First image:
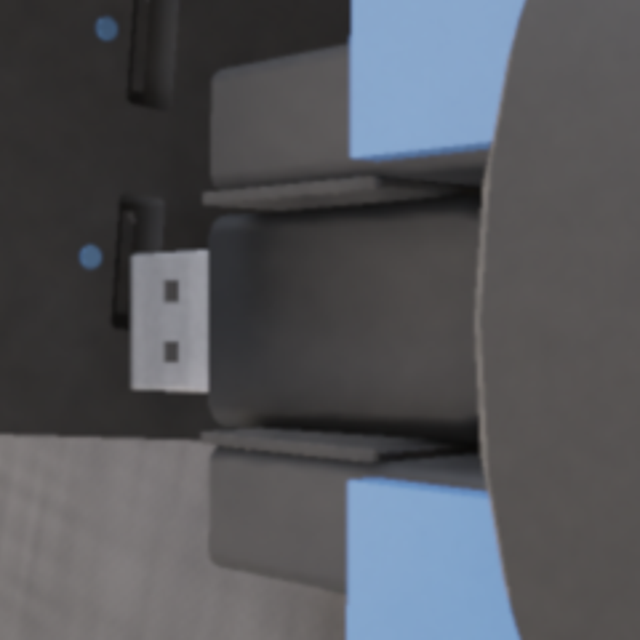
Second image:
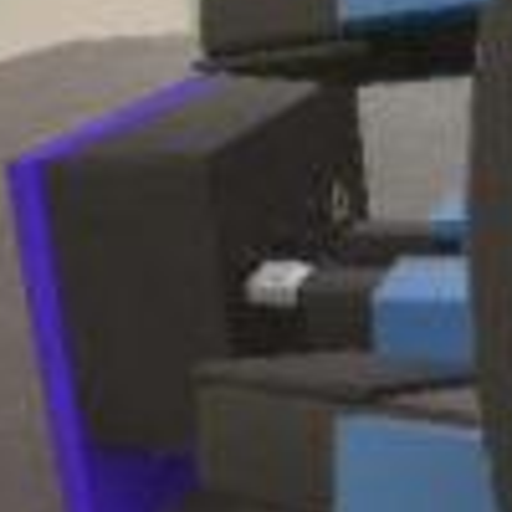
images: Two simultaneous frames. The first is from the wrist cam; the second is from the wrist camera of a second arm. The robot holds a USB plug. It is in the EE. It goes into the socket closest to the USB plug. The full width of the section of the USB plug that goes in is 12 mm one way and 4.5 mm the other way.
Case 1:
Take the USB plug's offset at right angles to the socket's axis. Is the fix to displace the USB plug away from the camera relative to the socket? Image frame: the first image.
Yes
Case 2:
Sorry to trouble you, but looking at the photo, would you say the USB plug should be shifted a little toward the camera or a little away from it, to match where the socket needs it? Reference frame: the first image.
away
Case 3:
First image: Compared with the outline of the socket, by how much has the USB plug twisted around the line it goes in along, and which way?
Anticlockwise, 4°.
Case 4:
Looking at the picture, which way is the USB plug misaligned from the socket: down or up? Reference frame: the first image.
Down
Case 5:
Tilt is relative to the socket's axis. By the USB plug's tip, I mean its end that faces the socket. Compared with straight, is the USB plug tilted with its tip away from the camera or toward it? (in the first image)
It's tilted with its tip toward the camera.
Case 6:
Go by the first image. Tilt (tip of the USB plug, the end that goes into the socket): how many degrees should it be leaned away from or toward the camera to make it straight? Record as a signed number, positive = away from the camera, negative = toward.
4°
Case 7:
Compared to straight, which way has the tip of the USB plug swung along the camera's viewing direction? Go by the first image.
Toward the camera
